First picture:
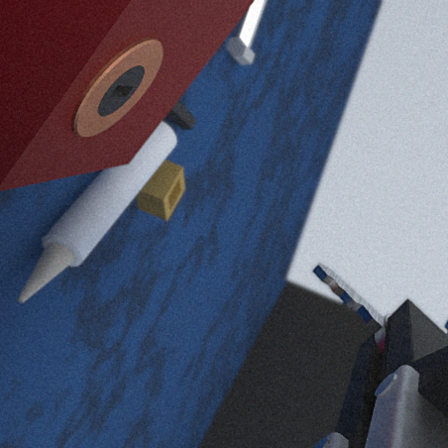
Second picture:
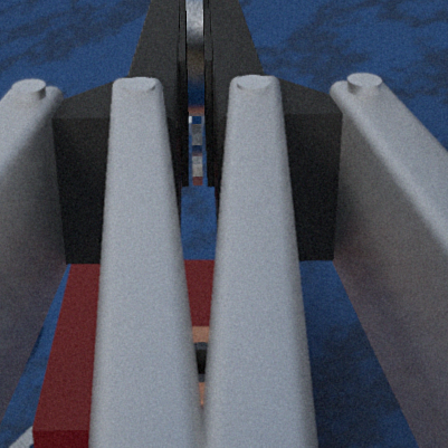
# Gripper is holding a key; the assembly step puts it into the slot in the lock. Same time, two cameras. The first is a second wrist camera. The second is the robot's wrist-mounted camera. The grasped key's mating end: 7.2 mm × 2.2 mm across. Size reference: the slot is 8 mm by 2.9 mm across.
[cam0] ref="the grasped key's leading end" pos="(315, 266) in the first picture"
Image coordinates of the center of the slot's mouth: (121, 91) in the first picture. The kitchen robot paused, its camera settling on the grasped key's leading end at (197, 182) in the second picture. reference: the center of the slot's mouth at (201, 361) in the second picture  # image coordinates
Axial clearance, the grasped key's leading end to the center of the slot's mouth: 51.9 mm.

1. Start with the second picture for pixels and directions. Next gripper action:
It's lined up and straight, so push it straight in.
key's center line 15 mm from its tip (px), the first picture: (365, 311)
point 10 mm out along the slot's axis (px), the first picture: (161, 127)
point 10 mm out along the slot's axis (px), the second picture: (200, 330)
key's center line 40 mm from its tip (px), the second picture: (194, 14)
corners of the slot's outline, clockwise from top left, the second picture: (195, 349), (206, 349), (207, 374), (195, 374)
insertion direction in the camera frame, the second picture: [0.02, 0.93, 0.37]
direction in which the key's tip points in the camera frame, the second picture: [0.02, 0.93, 0.37]
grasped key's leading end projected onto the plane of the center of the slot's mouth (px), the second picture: (201, 361)
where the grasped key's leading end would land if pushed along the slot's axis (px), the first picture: (121, 91)
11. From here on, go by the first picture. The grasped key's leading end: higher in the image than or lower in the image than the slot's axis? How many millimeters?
higher, 0.1 mm
